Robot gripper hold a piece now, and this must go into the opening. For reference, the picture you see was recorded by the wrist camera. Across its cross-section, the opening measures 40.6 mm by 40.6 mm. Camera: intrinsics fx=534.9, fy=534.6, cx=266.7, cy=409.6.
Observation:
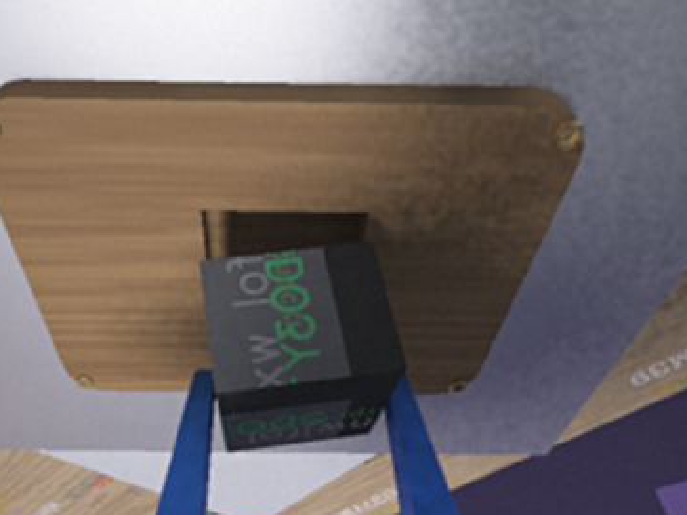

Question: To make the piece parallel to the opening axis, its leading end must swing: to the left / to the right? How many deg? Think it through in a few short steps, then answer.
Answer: Leading end at (283, 299)
30 mm back along its center line: (302, 406)
If it were straight, that would be at (285, 387)
The difference has a component of 17.7 px to the right
At about 4.35 px/mm, that's 17.7 / 4.35 = 4.1 mm
Its tail end leans asin(4.1 / 30) = 8° that way, so its leading end points to the left
=> Right, 8 deg

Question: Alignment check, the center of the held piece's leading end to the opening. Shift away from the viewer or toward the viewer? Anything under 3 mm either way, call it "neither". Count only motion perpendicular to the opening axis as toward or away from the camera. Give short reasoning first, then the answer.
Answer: Leading end at (283, 299), opening at (282, 279)
Gap along the axis ≈ 9.8 mm
Pushed straight in, it lands at (282, 275)
Its miss has a component of 3.6 px toward the viewer
Scale that way ≈ 3.02 px/mm
Offset = 3.6 / 3.02 = 1.2 mm
=> neither

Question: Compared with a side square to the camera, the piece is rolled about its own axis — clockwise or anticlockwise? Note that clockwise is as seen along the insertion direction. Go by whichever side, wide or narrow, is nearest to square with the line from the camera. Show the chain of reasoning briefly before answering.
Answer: Across its leading end, its midline runs from (209, 308) to (355, 290)
Square to the camera, that would run from (210, 313) to (356, 284)
So it's rolled about 8° clockwise
=> Clockwise

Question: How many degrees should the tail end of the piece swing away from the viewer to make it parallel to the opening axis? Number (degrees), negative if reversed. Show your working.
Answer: Leading end at (283, 299)
30 mm back along its center line: (302, 406)
If it were straight, that would be at (285, 387)
The difference has a component of 24.2 px away from the viewer
At about 2.78 px/mm, that's 24.2 / 2.78 = 8.7 mm
Its tail end leans asin(8.7 / 30) = 17° that way, so its leading end points toward the viewer
=> -17

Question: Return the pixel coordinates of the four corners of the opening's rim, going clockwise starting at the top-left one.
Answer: (201, 209), (369, 212), (347, 334), (212, 333)

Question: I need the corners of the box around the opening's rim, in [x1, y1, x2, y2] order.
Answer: [201, 209, 369, 334]
